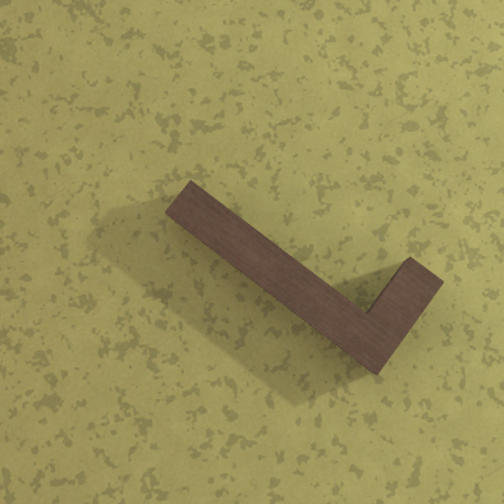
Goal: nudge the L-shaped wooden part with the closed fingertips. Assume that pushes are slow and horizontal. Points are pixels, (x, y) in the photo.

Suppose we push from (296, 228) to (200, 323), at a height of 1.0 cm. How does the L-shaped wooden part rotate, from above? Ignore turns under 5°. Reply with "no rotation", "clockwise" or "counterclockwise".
counterclockwise
